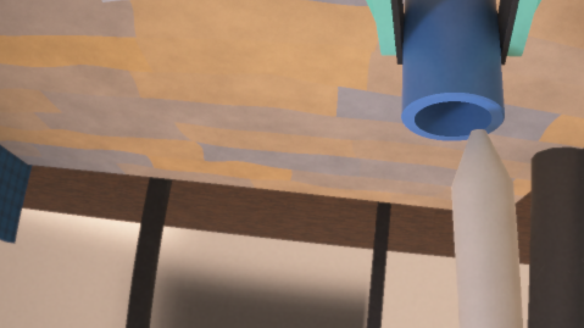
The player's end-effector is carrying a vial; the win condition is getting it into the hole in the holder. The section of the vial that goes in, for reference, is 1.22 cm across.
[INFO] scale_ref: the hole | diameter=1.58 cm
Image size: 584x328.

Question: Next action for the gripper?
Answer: Tilt the vial's tail end 2.2° left and 8.3° to the near side, pivoting on its tip. Shift the vial 5.0 mm left. Then push it straight in.
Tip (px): (478, 131)
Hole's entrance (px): (453, 120)
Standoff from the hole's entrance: 3.1 mm
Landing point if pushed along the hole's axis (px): (477, 117)
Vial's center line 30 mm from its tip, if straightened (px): (483, 281)
